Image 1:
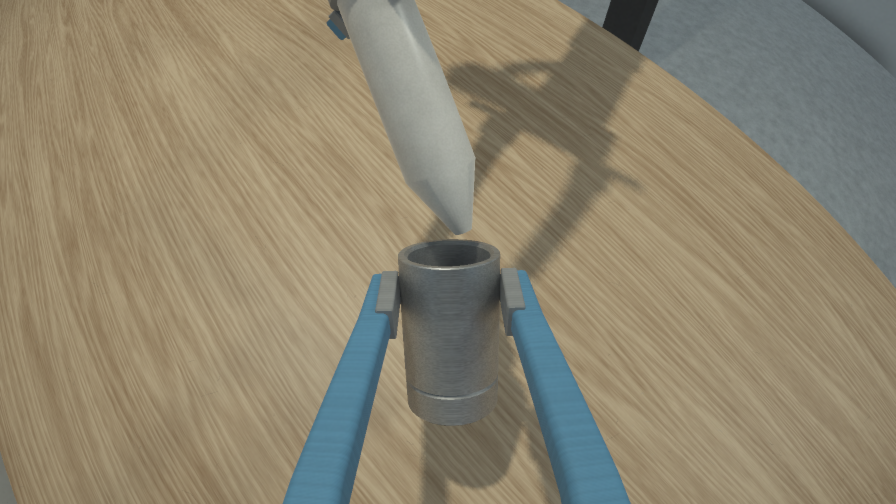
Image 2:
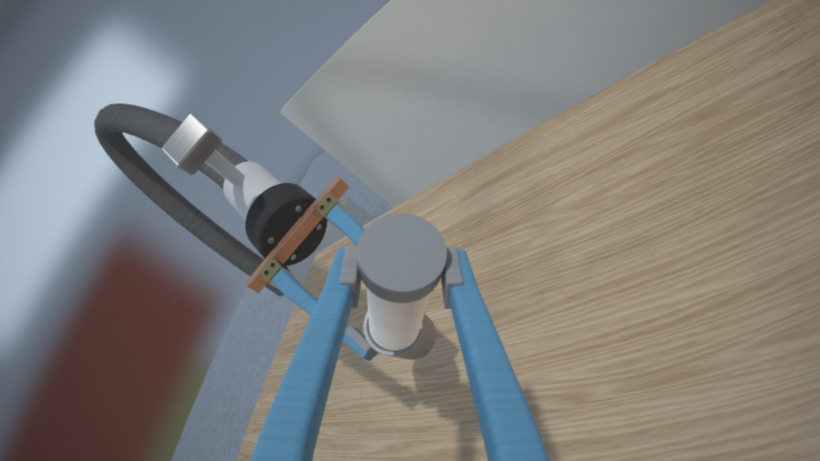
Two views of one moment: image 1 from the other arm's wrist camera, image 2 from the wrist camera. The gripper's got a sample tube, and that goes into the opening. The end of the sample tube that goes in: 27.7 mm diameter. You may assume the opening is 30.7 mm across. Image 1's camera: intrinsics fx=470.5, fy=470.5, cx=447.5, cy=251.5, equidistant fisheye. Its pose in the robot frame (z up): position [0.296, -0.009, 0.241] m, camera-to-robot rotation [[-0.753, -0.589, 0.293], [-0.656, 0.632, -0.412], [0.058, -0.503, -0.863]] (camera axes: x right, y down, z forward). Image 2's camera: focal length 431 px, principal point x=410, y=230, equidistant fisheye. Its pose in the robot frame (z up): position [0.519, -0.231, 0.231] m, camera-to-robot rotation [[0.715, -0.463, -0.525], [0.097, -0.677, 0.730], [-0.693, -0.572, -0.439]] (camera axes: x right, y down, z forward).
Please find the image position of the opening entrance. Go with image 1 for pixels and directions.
x=448, y=252
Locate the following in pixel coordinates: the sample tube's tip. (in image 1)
x=463, y=231
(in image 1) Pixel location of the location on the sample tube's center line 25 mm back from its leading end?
x=440, y=170
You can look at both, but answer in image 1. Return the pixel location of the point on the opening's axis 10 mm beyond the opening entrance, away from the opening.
x=448, y=225
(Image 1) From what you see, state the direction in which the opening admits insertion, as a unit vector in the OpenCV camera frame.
[0.02, 0.96, 0.29]
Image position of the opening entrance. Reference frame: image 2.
x=392, y=325
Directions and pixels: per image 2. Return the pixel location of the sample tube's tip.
x=393, y=339
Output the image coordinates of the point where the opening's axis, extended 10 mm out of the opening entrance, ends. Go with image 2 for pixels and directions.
x=388, y=323
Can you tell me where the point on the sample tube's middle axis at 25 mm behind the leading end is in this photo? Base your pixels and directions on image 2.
x=394, y=326
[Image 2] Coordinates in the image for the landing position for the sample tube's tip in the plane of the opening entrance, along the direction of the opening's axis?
x=395, y=340
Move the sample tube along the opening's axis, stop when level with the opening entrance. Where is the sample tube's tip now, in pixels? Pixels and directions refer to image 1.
x=463, y=246
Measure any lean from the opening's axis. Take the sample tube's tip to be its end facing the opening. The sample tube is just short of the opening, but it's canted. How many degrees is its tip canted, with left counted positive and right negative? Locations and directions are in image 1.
-19.1°
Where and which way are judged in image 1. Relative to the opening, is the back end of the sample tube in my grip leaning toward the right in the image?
No
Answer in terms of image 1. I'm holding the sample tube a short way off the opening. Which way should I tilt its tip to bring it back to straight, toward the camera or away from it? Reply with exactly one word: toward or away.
away
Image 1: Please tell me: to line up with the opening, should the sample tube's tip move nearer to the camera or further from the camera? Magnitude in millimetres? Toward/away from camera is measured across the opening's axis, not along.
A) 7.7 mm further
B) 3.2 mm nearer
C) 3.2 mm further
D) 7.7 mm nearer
D
